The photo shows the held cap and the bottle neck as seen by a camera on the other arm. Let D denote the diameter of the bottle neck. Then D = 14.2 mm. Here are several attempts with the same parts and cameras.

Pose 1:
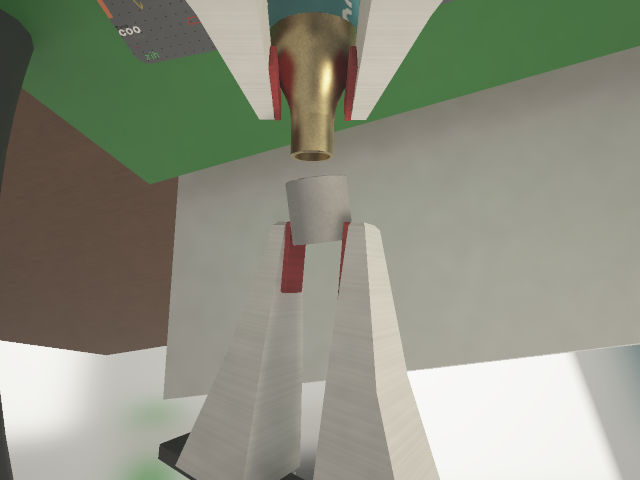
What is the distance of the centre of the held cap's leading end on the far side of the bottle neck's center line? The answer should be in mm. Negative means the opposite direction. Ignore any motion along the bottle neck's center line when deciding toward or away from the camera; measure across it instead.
-8.3
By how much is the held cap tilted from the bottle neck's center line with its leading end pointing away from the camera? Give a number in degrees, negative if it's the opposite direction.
-3
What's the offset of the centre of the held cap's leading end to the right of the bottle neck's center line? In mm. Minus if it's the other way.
1.1

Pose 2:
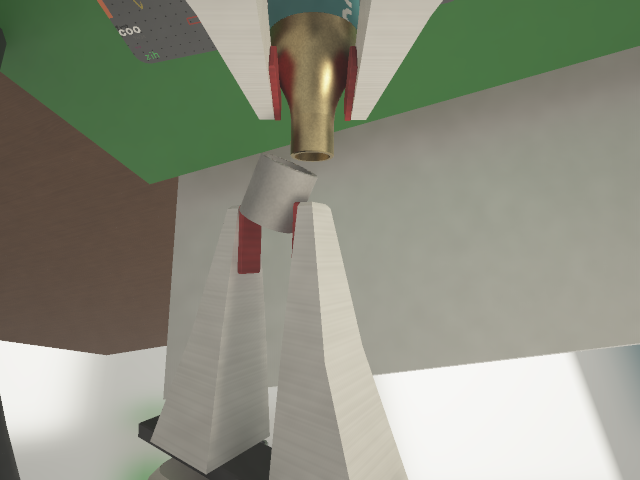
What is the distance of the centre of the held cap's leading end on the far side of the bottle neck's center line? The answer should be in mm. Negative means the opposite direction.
-8.3
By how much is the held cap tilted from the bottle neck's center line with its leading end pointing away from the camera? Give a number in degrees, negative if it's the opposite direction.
-18
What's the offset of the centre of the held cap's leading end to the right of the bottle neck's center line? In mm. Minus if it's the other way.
-7.0

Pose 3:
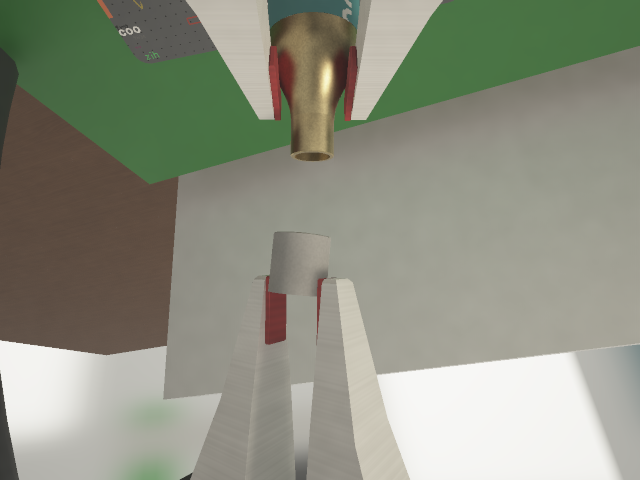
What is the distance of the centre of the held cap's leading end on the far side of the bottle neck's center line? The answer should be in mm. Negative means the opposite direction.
-0.2
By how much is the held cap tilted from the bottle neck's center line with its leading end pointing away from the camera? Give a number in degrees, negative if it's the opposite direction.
4
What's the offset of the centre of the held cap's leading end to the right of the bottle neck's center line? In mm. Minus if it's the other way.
-3.0

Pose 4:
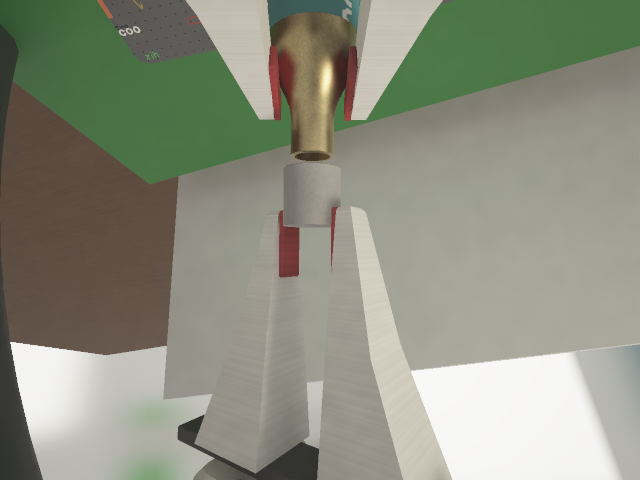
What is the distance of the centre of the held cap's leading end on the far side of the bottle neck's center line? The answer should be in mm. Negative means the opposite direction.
0.0
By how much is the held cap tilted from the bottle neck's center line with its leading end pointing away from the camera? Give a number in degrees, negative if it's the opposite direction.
0
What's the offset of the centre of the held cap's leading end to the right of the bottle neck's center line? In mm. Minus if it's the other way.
0.0

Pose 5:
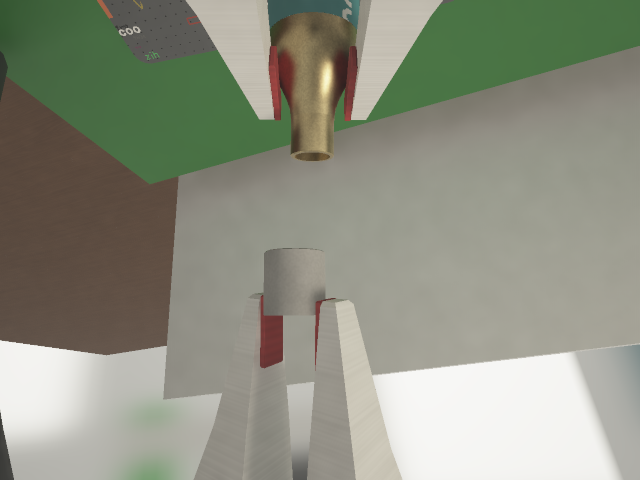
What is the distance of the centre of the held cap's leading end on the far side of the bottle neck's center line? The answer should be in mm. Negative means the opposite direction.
-6.6
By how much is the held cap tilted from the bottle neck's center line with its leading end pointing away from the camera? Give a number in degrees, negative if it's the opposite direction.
9
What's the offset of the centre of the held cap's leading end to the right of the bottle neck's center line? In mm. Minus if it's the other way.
-5.3

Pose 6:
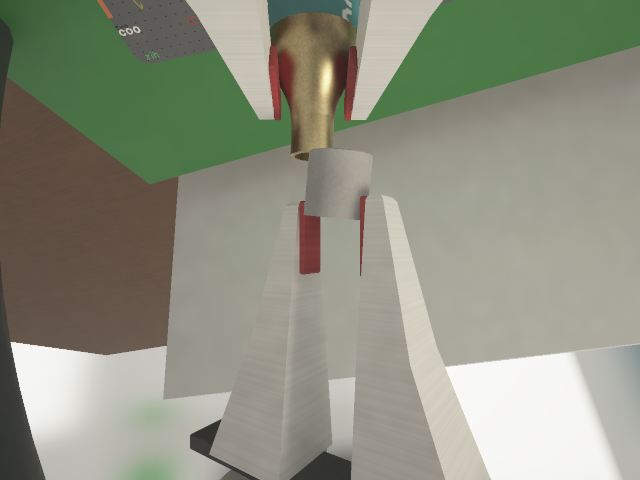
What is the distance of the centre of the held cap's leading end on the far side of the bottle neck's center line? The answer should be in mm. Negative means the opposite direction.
-12.3
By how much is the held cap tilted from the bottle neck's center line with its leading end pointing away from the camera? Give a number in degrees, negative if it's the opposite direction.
-6
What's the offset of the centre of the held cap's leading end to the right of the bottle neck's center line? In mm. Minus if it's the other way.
8.9

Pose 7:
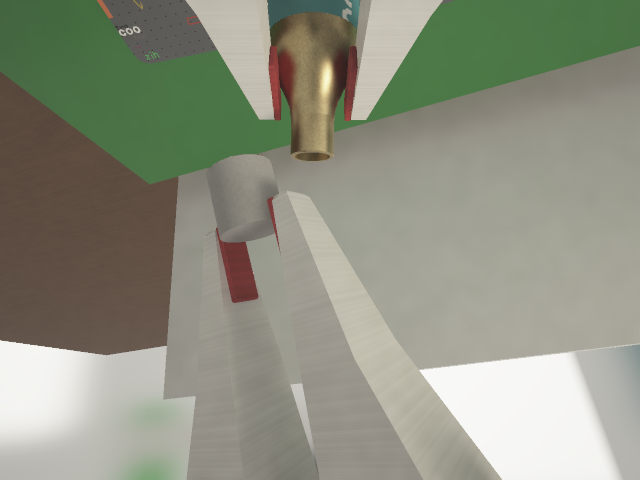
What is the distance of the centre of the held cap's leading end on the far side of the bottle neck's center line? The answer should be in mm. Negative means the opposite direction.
-13.7
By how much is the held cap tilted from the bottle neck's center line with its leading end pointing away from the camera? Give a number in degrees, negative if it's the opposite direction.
12
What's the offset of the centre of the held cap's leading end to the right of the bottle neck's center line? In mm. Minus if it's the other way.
-22.2
